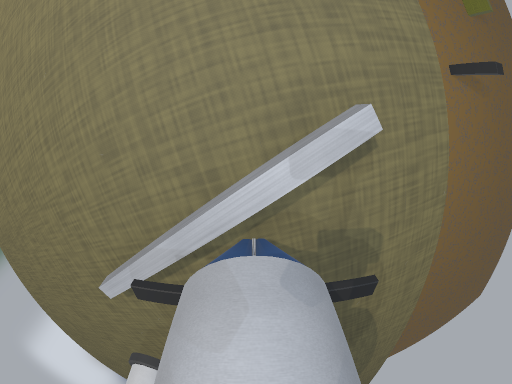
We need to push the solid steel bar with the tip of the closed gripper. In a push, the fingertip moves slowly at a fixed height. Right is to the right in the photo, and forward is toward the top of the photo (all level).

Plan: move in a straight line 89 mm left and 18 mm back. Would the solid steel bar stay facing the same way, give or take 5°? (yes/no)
no

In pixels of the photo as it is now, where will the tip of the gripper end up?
(139, 257)

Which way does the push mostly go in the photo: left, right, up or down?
left

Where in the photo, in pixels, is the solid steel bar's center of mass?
(193, 231)

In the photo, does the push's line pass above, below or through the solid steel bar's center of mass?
Below it
